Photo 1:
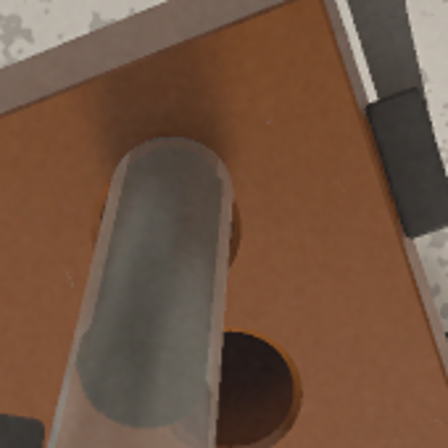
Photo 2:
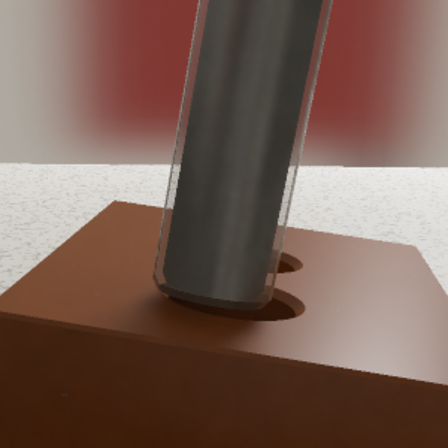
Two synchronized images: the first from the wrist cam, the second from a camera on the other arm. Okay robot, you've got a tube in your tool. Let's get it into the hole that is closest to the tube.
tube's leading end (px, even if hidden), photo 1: [171, 191]
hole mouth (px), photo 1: [165, 230]
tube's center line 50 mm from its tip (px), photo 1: [134, 429]
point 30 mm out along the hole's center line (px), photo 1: [140, 328]
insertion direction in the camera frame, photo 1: [0.17, -0.46, 0.87]
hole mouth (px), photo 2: [233, 296]
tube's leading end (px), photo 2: [210, 296]
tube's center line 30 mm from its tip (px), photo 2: [262, 16]
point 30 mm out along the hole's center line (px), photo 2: [276, 24]
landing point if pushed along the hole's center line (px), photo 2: [209, 303]
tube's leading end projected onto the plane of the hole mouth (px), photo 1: [172, 189]
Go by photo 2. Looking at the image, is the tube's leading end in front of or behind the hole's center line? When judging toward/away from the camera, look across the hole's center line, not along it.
in front
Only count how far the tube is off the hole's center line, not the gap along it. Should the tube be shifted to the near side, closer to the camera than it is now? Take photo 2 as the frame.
No
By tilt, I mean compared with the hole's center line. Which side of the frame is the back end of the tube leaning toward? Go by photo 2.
Right
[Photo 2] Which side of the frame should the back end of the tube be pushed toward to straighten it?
Left
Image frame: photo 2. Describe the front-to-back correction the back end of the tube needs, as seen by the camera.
Leaning toward the camera
